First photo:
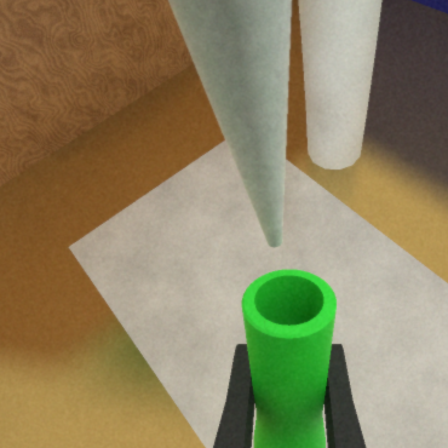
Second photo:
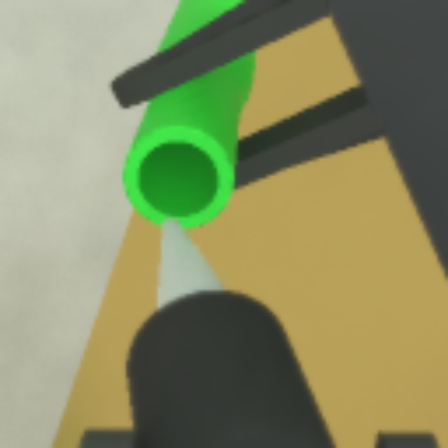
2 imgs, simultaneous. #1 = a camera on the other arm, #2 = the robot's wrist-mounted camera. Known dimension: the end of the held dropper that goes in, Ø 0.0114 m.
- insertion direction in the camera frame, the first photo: [0.00, 0.77, 0.64]
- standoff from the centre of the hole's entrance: 11.1 mm
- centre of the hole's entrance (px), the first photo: (289, 298)
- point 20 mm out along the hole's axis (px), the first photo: (289, 191)
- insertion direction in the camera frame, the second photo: [0.00, -0.39, 0.92]
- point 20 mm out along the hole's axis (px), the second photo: (164, 236)
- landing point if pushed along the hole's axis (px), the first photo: (276, 293)
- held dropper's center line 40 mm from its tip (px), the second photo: (216, 388)
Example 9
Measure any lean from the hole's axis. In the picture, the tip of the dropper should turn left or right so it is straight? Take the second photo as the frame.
right
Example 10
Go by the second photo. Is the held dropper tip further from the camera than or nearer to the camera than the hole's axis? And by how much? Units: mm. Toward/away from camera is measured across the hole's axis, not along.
further, 2.4 mm
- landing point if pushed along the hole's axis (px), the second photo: (178, 195)
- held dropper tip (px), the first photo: (275, 241)
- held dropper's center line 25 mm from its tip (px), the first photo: (241, 54)
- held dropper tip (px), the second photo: (171, 225)
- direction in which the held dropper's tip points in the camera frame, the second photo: [-0.20, -0.38, 0.90]
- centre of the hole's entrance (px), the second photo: (178, 179)
